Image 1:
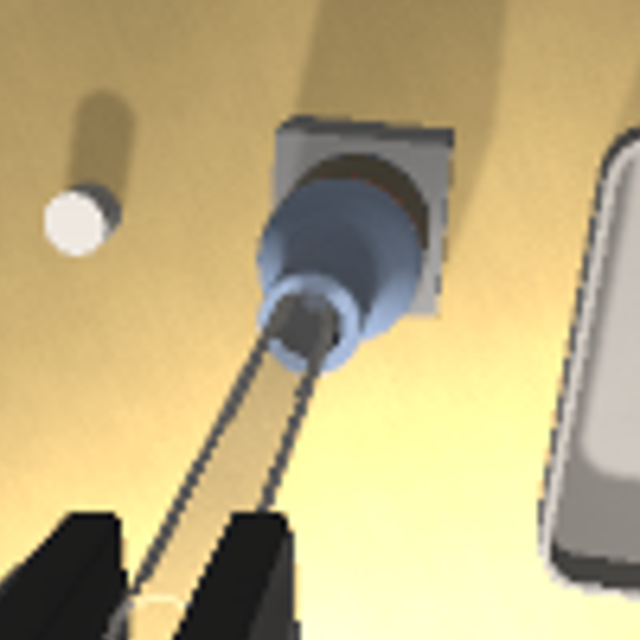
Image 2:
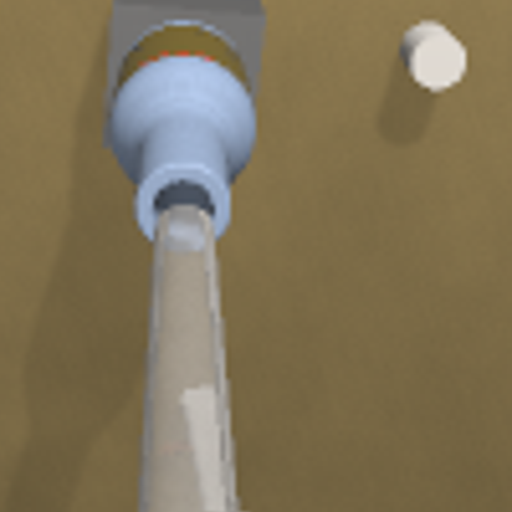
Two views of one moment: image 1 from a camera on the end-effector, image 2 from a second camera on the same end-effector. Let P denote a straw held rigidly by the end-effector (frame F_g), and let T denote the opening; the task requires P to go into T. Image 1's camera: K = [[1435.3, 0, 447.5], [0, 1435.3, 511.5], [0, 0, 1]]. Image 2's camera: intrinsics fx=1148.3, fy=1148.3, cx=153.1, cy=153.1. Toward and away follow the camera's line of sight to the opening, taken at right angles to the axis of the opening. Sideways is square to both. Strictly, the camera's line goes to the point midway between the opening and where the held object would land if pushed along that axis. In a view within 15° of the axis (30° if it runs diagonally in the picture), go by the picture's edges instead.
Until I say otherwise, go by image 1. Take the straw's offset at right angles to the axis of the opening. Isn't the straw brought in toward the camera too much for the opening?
Yes
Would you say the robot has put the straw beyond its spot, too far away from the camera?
No
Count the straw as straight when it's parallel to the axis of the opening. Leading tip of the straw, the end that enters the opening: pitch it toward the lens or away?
Away
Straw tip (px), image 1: (304, 321)
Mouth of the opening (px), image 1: (309, 325)
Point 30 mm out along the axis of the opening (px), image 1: (285, 376)
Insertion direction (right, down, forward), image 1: [0.03, -0.37, 0.93]
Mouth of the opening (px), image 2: (183, 209)
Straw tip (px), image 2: (184, 232)
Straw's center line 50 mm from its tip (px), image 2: (185, 358)
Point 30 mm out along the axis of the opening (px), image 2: (183, 278)
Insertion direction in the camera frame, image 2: [0.02, -0.32, 0.95]
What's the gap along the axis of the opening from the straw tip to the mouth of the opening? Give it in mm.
Unclear at this size: about 0 to 21 mm. A closer look would help.
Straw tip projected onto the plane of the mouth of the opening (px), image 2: (184, 220)
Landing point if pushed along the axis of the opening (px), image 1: (308, 312)
